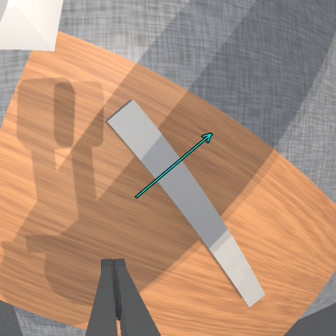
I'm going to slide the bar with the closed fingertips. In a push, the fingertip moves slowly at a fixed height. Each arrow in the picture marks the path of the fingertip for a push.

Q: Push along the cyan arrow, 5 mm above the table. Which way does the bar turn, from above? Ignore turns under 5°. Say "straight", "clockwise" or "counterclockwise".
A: clockwise
